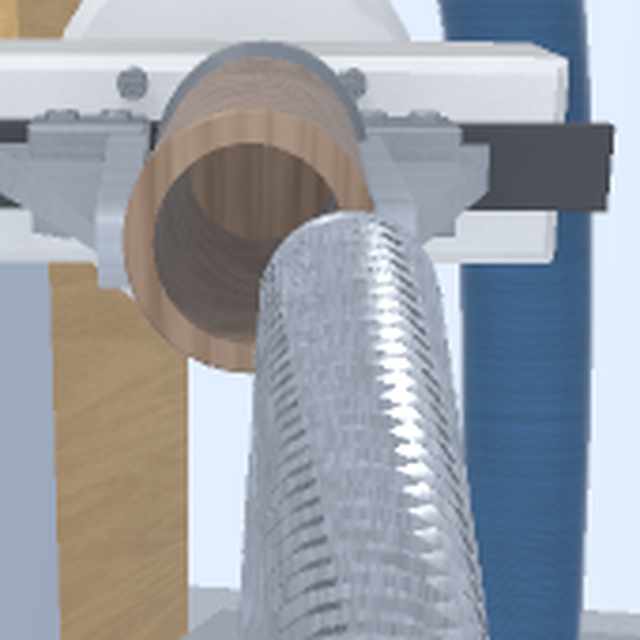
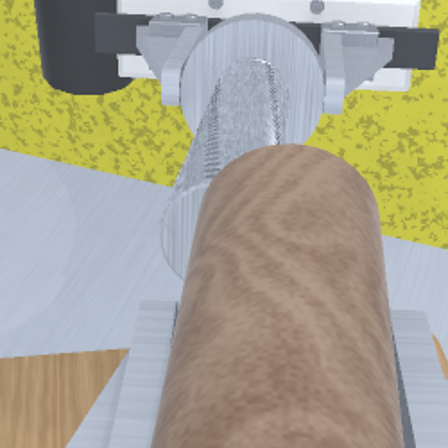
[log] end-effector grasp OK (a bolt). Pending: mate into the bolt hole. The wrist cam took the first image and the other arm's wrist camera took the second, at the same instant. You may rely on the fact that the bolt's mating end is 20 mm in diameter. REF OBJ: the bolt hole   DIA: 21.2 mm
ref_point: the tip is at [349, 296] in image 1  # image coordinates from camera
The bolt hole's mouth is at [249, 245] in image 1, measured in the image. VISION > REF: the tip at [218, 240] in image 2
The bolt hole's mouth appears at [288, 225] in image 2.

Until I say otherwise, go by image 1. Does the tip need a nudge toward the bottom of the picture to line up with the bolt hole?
No
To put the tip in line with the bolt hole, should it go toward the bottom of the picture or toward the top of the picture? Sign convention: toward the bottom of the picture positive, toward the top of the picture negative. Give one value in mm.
-5
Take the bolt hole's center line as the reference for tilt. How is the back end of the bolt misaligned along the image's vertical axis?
Tilted down
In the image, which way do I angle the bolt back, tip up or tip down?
Tip down
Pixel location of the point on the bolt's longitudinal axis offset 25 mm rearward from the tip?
[352, 390]
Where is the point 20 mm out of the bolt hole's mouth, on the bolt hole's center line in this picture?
[245, 278]
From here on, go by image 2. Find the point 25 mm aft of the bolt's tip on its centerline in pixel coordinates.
[229, 191]
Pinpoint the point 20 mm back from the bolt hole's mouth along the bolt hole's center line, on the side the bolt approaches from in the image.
[291, 165]
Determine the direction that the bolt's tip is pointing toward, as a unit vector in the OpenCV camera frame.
[-0.09, 0.44, -0.89]
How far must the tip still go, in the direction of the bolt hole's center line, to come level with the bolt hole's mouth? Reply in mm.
2 mm
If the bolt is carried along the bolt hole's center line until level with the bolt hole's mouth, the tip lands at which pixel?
[217, 247]
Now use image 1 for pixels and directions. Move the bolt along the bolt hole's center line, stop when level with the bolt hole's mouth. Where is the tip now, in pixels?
[348, 293]
